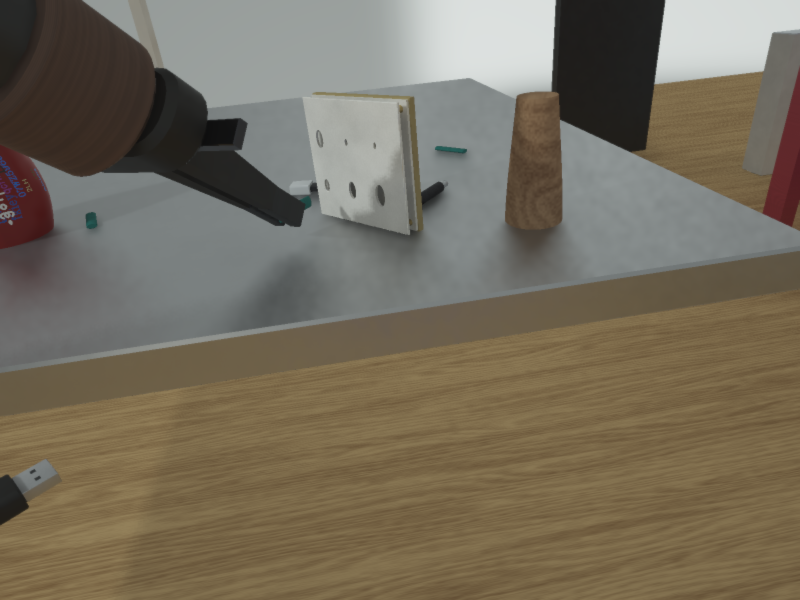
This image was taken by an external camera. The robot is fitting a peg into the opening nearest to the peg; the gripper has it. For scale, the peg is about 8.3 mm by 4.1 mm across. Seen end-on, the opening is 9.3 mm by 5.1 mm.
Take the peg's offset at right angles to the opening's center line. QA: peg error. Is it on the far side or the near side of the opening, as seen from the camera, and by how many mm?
Near side, 2.3 mm
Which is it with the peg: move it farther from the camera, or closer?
Move it farther from the camera, 2.3 mm.
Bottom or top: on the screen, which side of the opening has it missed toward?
bottom
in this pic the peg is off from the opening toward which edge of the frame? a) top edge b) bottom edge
b
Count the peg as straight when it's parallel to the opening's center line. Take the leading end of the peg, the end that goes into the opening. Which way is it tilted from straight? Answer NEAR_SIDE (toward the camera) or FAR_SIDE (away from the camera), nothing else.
FAR_SIDE
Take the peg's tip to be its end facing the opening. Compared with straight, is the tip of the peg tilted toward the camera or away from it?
The tip is tilted 15° away from the camera.
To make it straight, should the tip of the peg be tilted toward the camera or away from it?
The tip should be tilted 15° toward the camera.
